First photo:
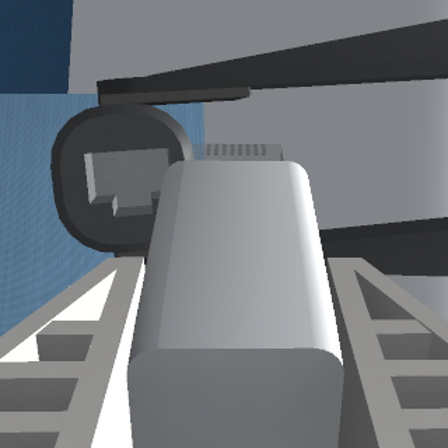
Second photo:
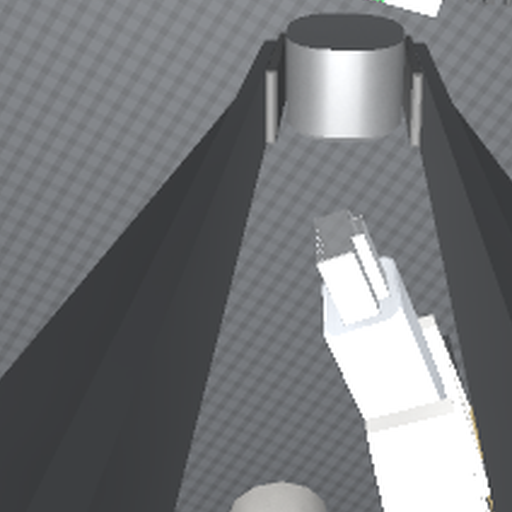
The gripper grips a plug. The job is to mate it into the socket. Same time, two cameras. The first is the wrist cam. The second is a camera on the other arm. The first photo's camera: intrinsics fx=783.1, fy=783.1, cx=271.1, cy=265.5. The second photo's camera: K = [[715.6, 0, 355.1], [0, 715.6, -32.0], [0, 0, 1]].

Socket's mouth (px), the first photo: [129, 175]
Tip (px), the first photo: [236, 167]
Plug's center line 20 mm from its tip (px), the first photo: [236, 239]
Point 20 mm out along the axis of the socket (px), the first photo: [126, 184]
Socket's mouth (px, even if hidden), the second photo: [340, 121]
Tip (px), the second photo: [333, 234]
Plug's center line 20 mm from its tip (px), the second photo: [368, 314]
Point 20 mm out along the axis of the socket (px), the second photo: [338, 213]
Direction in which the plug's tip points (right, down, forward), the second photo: [-0.32, -0.88, -0.35]
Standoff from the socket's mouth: 15 mm
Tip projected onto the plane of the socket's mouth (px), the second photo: [334, 157]
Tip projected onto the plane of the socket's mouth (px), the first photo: [225, 162]
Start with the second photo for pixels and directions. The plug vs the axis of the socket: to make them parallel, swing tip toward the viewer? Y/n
No
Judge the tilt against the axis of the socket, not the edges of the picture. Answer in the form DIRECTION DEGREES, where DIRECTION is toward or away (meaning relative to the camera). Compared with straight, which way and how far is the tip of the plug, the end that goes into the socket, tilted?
toward 8
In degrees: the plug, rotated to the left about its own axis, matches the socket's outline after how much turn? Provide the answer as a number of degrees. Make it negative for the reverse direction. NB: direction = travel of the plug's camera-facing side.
3
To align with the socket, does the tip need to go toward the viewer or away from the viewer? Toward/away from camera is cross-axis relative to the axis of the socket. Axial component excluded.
Away
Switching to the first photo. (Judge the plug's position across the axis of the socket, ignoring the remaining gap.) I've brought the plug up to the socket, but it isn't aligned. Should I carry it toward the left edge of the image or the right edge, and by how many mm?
The left edge, 14 mm
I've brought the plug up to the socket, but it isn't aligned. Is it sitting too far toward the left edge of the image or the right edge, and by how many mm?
The right edge, 14 mm
